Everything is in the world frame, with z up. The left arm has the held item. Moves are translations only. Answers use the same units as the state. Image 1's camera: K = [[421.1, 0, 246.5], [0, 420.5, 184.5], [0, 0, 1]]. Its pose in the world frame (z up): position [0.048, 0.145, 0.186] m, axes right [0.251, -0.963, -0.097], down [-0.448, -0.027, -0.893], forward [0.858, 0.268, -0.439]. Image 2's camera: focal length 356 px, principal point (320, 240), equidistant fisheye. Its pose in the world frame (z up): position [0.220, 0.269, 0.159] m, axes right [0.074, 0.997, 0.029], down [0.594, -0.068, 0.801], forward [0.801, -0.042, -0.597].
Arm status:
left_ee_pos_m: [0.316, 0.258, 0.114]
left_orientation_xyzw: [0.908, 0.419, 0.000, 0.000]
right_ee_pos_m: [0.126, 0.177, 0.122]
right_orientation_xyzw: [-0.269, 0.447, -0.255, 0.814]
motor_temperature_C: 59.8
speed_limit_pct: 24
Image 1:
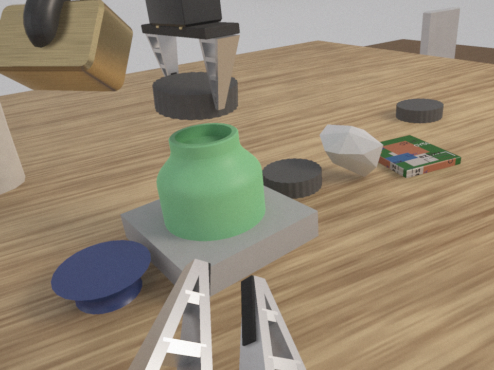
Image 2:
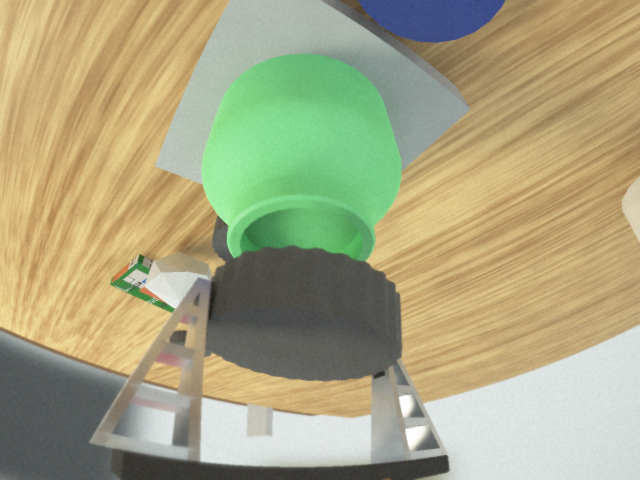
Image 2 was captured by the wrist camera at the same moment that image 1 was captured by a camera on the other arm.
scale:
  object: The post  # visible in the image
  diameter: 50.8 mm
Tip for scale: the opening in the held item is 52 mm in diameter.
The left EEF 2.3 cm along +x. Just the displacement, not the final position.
[0.023, 0.000, 0.000]
